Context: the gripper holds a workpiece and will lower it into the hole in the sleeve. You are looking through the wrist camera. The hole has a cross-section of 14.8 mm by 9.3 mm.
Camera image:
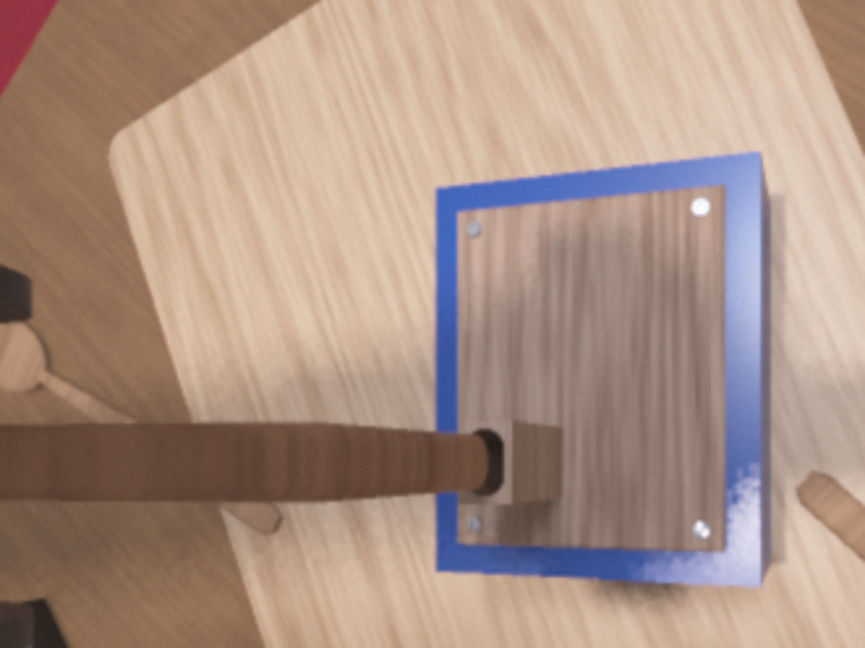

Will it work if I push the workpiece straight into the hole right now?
Yes. It's lined up and straight, so slide it straight in.
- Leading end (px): (478, 462)
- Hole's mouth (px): (484, 462)
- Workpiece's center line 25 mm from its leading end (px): (426, 462)
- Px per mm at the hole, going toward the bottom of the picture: 4.7
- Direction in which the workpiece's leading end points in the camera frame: [0.31, 0.00, 0.95]
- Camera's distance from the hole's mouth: 18.1 cm
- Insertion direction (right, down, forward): [0.31, 0.00, 0.95]
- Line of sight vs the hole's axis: 22°
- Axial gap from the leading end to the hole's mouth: 3.2 mm
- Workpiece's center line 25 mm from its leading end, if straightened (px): (426, 462)
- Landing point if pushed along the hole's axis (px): (484, 462)
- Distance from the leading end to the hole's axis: 0.0 mm
